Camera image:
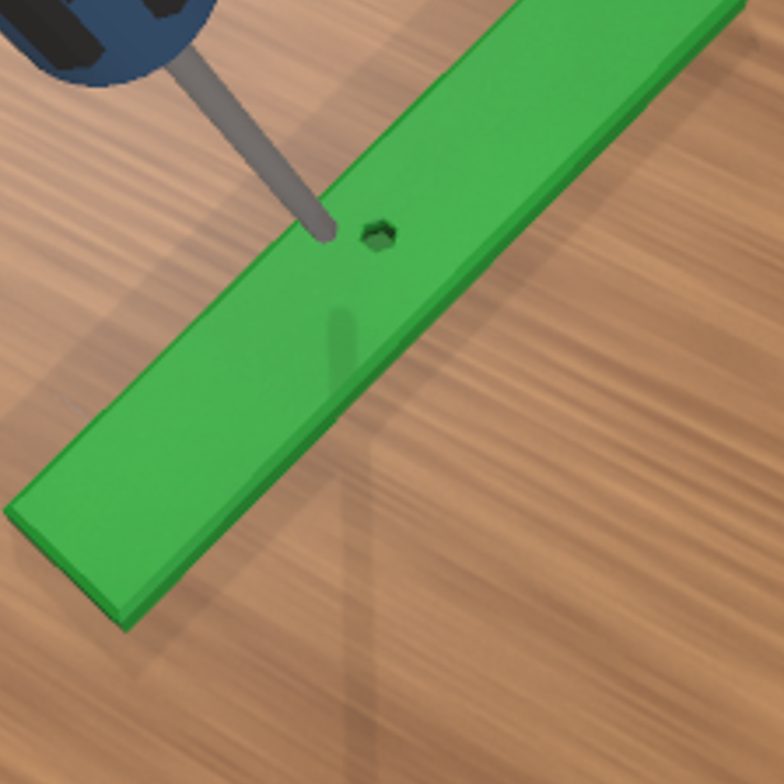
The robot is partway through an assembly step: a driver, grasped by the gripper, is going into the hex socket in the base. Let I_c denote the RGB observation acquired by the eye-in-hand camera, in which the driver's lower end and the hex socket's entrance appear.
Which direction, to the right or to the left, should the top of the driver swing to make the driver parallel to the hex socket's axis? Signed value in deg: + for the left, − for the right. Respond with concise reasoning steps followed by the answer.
Tip at [325, 231]
50 mm back along its center line: [201, 83]
If it were straight, that would be at [310, 21]
The difference has a component of 111.4 px to the left
At about 10.63 px/mm, that's 111.4 / 10.63 = 10.5 mm
Its top leans asin(10.5 / 50) = 12° that way, so its tip points to the right
=> -12
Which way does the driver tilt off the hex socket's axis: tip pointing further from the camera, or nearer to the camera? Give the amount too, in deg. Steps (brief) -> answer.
Tip at [325, 231]
50 mm back along its center line: [201, 83]
If it were straight, that would be at [310, 21]
The difference has a component of 48.9 px nearer to the camera
At about 9.33 px/mm, that's 48.9 / 9.33 = 5.2 mm
Its top leans asin(5.2 / 50) = 6° that way, so its tip points further from the camera
=> 6° further
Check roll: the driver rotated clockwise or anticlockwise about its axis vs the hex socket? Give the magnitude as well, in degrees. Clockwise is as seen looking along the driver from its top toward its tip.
Unclear from this view: probably between 12° clockwise and 20° anticlockwise. I'd look again from closer, or from another side.
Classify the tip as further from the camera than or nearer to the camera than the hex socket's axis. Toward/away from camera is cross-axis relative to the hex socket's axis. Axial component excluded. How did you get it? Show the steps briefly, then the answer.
Tip at [325, 231], hex socket at [378, 234]
Gap along the axis ≈ 7.7 mm
Pushed straight in, it lands at [327, 256]
Its miss has a component of 19.4 px nearer to the camera
Scale that way ≈ 7.7 px/mm
Offset = 19.4 / 7.7 = 2.5 mm
=> nearer
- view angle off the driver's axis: 21°
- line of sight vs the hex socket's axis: 23°
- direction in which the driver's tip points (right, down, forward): [0.39, 0.25, 0.89]
